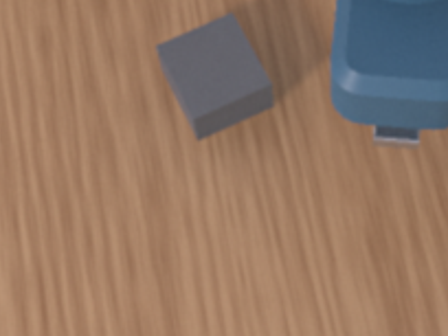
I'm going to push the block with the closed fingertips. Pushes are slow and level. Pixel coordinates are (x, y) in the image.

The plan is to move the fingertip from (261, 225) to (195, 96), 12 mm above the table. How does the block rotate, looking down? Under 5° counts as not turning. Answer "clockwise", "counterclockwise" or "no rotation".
clockwise
